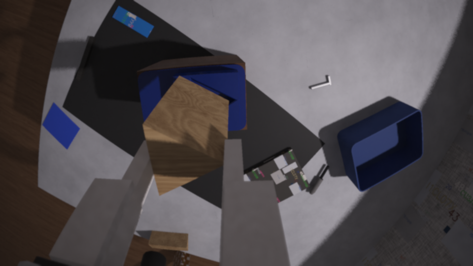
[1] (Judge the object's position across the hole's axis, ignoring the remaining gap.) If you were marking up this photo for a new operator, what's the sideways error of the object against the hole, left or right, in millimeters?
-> Left, 5 mm

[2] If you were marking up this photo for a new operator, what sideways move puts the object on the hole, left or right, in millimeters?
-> Right, 5 mm

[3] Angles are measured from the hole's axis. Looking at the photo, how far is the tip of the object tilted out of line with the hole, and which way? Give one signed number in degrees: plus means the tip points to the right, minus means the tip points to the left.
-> 3°

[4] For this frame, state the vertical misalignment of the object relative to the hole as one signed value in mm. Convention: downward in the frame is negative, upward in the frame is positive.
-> +13 mm

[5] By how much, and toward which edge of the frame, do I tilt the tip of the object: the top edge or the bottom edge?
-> 6° toward the bottom edge
